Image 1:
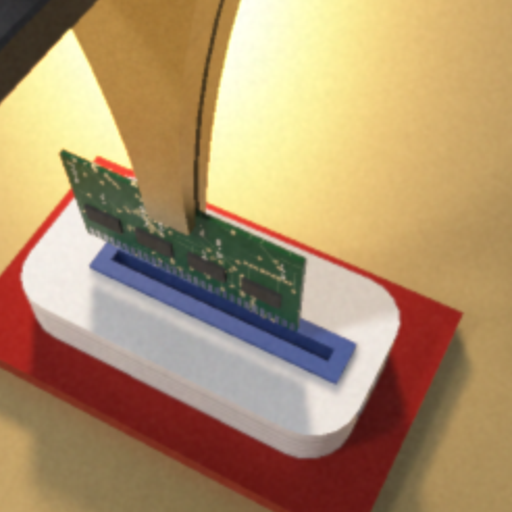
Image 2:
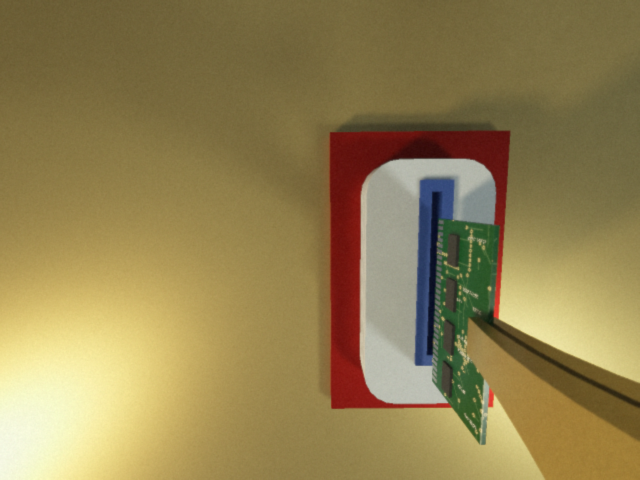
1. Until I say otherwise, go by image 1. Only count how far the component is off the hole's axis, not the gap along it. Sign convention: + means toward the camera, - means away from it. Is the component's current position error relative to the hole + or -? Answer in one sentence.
The error is -.
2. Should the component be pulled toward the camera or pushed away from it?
pulled
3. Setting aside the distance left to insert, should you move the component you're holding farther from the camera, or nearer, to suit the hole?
Nearer
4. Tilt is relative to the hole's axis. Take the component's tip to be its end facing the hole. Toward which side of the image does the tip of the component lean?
Right
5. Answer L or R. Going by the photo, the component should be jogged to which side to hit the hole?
R
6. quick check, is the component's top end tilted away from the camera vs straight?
no
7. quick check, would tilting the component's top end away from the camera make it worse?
no
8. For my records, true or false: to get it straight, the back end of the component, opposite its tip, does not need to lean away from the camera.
False
